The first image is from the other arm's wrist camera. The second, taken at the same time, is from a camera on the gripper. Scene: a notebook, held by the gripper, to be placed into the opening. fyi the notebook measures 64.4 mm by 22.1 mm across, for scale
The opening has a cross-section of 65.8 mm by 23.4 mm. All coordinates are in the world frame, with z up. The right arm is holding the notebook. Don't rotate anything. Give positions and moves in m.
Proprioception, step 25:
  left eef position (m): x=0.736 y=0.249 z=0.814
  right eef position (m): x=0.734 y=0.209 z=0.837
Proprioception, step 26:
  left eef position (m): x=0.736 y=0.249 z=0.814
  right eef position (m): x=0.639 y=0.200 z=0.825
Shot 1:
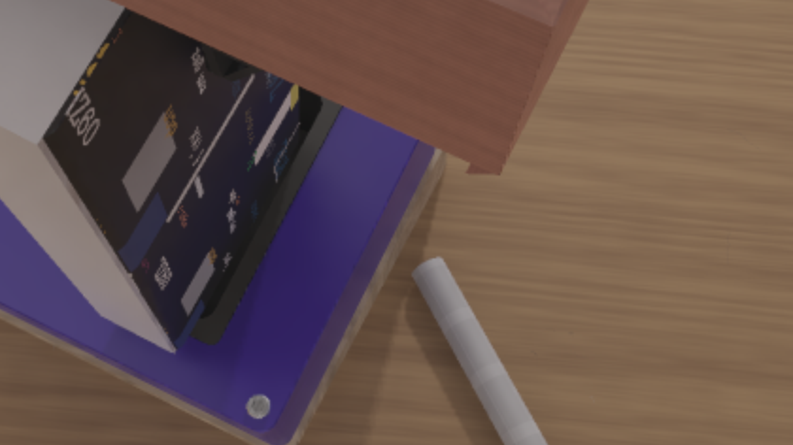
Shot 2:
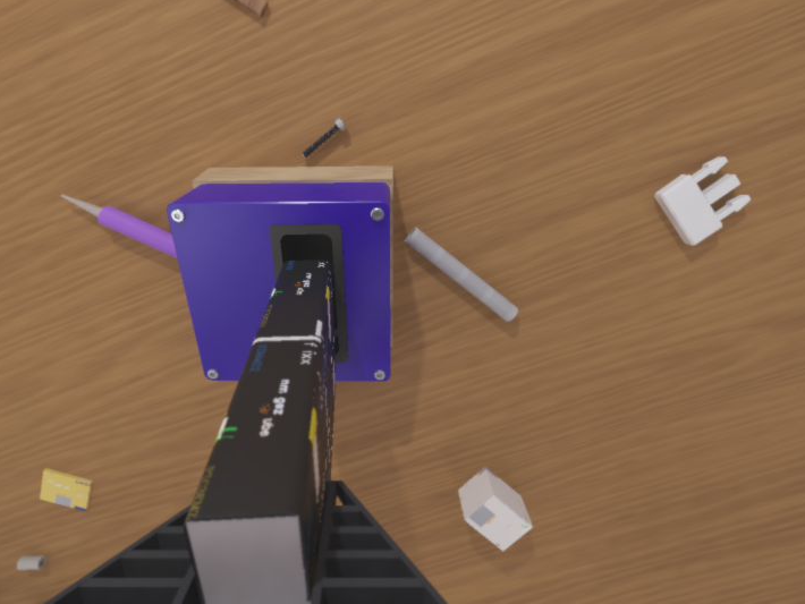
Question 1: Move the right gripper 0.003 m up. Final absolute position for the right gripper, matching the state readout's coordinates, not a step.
x=0.639 y=0.200 z=0.828
